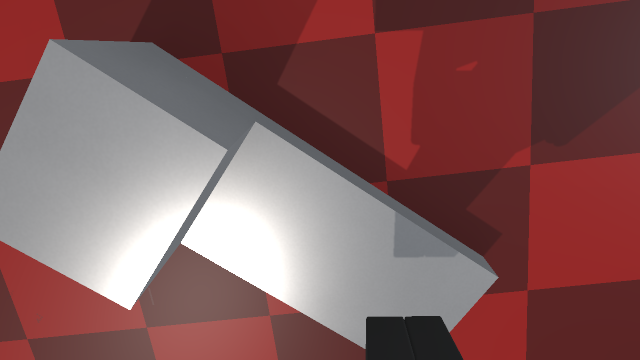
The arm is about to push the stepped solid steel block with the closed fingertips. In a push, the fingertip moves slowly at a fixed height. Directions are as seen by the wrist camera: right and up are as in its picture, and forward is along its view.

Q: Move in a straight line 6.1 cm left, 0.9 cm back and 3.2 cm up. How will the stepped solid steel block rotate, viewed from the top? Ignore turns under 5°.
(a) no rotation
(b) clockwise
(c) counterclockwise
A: a
